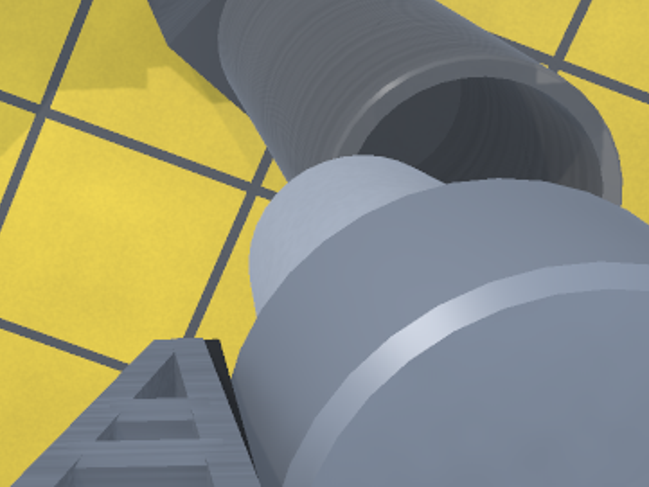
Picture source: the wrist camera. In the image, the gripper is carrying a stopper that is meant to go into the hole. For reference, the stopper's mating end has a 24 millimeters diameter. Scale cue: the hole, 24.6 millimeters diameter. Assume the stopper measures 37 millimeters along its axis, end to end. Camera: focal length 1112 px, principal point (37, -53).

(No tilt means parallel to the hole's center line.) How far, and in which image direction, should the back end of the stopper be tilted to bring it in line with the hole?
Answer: 3° to the left
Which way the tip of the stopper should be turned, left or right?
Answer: It should be turned to the right.
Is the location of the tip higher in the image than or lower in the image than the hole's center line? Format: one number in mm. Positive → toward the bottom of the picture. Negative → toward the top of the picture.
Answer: +0.8
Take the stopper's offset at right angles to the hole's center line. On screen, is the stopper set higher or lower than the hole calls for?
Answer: lower
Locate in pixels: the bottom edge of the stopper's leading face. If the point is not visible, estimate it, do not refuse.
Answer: (350, 357)
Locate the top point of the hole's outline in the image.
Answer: (482, 76)
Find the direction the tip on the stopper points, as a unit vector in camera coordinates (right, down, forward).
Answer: [-0.05, -0.17, 0.98]
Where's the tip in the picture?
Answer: (355, 258)
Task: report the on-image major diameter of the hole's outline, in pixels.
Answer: 261 px
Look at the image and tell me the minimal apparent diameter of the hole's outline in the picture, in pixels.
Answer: 238 px
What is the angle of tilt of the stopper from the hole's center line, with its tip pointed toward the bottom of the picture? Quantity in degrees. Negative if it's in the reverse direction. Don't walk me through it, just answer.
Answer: 0
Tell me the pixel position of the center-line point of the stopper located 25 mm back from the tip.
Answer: (484, 432)
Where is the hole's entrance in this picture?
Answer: (473, 201)
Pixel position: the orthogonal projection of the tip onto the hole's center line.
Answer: (521, 249)
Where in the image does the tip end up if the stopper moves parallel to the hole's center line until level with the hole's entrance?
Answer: (324, 209)
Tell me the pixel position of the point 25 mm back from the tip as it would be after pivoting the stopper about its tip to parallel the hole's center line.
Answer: (465, 431)
